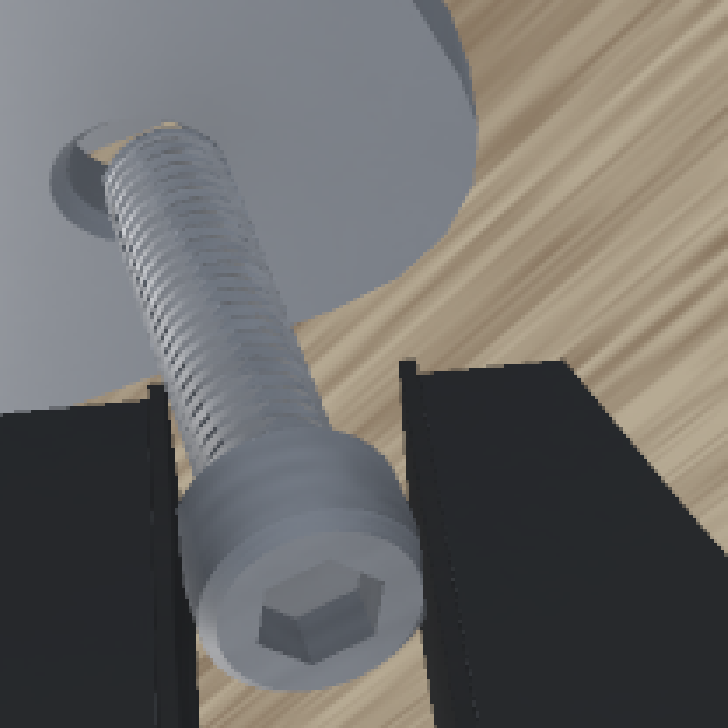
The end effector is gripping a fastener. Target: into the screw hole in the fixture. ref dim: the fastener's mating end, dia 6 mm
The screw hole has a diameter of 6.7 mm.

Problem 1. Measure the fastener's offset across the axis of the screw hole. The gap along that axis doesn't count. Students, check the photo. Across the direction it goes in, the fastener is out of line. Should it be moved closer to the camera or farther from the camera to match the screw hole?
Farther
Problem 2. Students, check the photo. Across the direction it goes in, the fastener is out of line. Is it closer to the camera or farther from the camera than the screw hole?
Closer
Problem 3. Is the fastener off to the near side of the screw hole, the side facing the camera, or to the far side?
near
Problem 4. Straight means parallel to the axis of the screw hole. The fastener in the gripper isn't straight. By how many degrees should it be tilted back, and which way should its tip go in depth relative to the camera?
12°, tip toward the camera
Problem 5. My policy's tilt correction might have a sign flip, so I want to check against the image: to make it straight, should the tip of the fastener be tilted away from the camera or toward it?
The tip should be tilted toward the camera.
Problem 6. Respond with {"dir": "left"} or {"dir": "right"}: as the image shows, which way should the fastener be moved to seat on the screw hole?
{"dir": "left"}
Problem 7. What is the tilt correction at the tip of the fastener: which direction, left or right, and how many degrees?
Right, 10°
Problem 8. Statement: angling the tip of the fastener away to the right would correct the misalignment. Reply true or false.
true
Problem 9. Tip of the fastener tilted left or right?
Left
